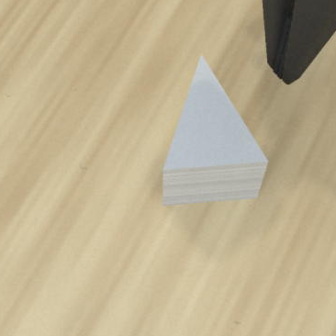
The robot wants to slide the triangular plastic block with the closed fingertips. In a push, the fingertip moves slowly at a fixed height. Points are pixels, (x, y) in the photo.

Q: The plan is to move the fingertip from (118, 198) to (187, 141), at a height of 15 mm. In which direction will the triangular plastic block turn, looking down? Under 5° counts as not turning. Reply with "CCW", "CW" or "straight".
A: straight
